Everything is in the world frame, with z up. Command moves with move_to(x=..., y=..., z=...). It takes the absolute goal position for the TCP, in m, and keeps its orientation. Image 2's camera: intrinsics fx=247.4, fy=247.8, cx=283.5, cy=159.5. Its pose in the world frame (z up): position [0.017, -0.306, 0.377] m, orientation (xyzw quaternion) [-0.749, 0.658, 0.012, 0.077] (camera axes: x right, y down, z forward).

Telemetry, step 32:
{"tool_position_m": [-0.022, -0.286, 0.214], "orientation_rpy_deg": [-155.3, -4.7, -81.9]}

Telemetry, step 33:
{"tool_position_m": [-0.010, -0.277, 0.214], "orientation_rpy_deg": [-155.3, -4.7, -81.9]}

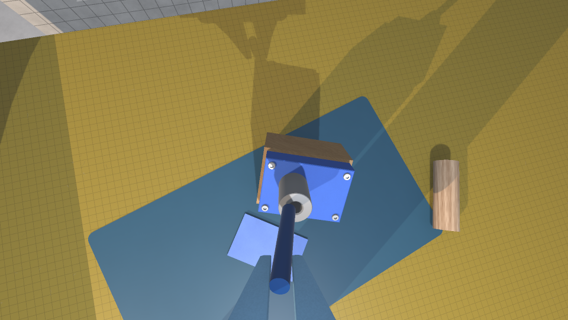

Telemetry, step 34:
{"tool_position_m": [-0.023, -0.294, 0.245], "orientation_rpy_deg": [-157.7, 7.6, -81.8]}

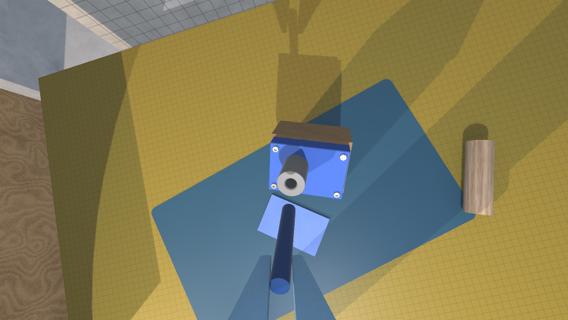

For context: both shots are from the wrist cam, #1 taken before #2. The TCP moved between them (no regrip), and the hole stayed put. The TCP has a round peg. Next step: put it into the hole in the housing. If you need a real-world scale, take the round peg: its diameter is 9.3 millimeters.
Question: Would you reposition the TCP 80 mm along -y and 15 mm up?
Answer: move_to(x=-0.023, y=-0.374, z=0.260)

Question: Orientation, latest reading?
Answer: [-157.7, 7.6, -81.8]

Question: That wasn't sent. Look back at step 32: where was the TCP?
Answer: [-0.022, -0.286, 0.214]
